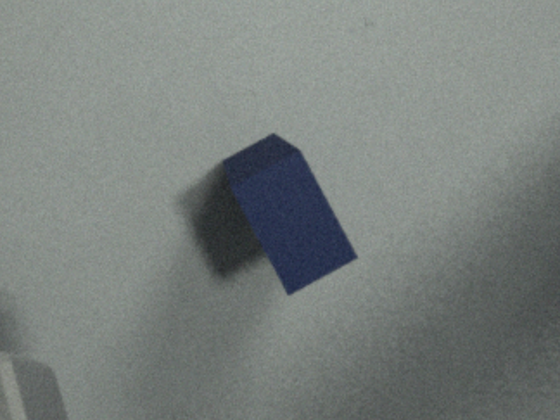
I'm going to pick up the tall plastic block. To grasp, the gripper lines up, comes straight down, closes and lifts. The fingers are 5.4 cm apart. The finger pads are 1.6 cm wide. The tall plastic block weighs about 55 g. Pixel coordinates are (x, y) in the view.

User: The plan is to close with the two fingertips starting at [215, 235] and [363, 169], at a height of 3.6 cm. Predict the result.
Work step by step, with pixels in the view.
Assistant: Way in: clear.
The fingers overlap it by 4.6 cm from their tips.
Width at the pads: 2.2 cm
Once gripped, the pads press on it head-on.
Weight: about 55 g
Center of mass: [279, 201], 0.2 cm horizontally from the middle of where it's gripped
The pads can hold that.
Answer: It's held firmly, and lifts cleanly.
